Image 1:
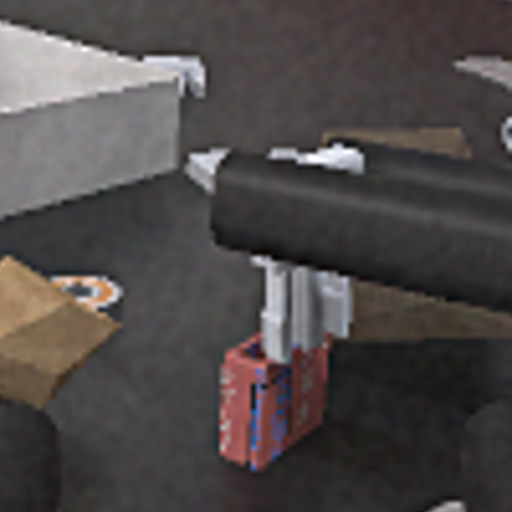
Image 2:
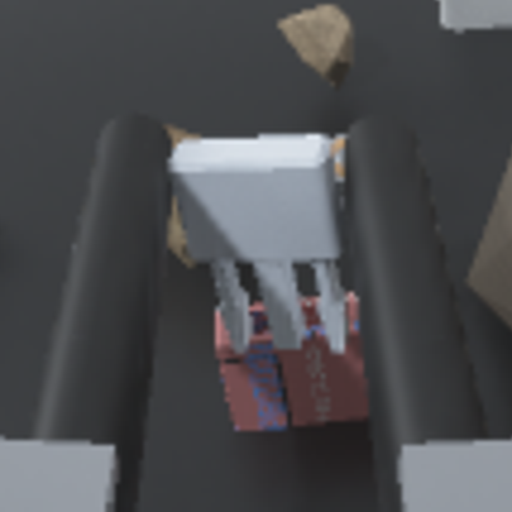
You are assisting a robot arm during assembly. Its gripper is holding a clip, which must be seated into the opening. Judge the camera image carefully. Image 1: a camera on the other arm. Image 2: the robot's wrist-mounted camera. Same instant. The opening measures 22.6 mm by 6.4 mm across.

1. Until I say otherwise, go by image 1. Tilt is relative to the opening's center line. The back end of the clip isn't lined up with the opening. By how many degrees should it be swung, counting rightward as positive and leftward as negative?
+4°
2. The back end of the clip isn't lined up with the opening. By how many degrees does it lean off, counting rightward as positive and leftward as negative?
-4°
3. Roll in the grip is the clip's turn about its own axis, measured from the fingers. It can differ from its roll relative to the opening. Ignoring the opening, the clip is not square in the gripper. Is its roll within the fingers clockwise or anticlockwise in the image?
Clockwise
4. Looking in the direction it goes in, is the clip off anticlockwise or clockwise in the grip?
clockwise
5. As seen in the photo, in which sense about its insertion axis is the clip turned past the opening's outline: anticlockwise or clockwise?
clockwise
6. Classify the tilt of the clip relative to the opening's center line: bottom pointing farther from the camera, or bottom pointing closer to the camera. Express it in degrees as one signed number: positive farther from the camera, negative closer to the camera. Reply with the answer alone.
1
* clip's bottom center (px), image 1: [307, 345]
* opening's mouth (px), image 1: [279, 339]
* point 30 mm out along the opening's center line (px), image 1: [289, 206]
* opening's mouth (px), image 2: [288, 318]
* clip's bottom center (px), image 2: [291, 341]
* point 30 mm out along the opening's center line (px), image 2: [264, 186]
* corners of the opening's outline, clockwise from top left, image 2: [226, 313], [350, 298], [353, 322], [225, 337]
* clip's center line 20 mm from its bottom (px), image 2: [270, 252]
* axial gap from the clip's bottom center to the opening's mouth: 0.7 mm
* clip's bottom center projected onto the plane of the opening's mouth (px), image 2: [291, 344]
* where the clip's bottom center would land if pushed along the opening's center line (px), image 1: [307, 348]
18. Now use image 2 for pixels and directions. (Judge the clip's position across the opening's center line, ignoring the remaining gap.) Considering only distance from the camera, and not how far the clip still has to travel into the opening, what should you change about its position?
Move it farther from the camera
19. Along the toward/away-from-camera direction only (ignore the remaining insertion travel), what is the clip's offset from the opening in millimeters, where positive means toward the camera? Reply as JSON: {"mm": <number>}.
{"mm": 6.7}
